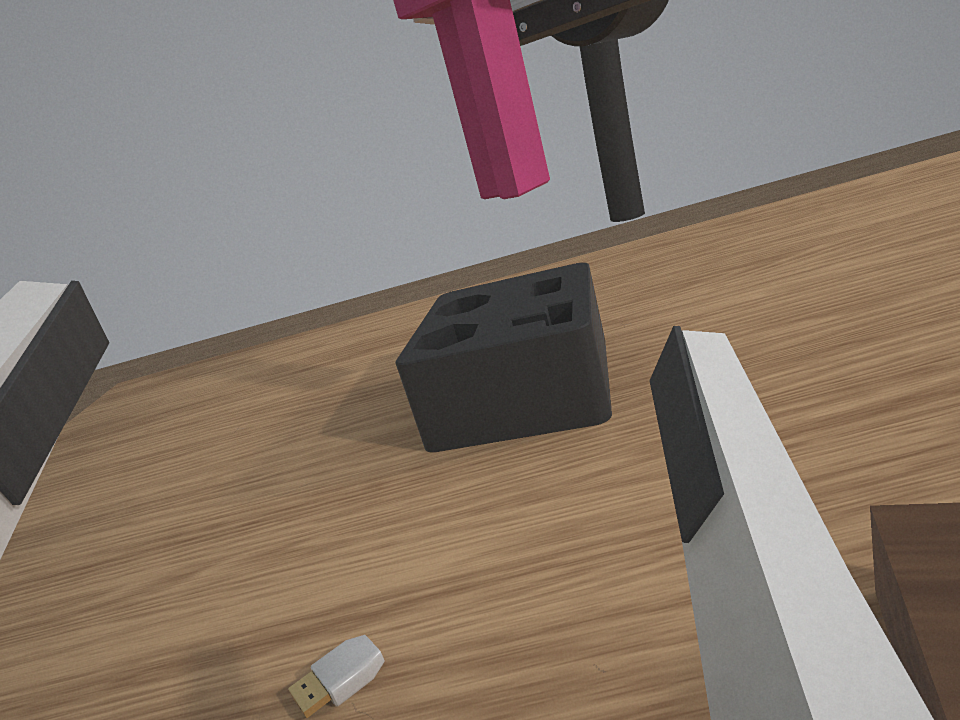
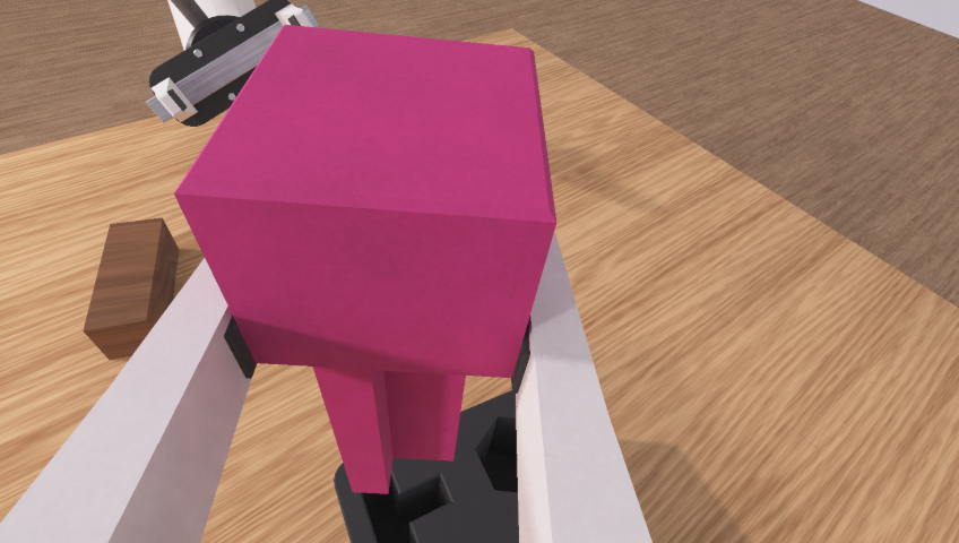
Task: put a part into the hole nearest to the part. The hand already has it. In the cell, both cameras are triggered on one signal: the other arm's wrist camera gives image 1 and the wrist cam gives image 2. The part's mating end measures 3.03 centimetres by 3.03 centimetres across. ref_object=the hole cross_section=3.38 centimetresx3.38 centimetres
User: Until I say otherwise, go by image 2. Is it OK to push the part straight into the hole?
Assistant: Not yet. Roll the part 27° counterclockwise, as seen from its back end. Then slide it straight in.

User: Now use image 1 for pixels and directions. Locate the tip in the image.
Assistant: (510, 193)

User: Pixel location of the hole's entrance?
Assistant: (540, 316)

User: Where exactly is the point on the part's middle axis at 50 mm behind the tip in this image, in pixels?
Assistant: (484, 88)

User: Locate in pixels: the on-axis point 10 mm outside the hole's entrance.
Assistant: (536, 298)

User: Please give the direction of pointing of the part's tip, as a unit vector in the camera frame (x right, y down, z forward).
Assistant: [0.26, 0.90, 0.35]

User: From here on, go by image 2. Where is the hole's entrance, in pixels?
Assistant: (409, 505)

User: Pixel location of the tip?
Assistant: (407, 446)

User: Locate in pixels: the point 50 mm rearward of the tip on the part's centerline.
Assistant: (404, 371)

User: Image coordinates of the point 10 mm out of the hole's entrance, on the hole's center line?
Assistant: (409, 498)

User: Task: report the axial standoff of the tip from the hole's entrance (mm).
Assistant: 66.0 mm

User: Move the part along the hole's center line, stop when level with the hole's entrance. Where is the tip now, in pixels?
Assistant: (410, 505)

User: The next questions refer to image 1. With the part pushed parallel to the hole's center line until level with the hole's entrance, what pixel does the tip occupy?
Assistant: (540, 316)

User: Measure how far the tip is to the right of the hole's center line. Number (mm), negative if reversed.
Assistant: -0.1
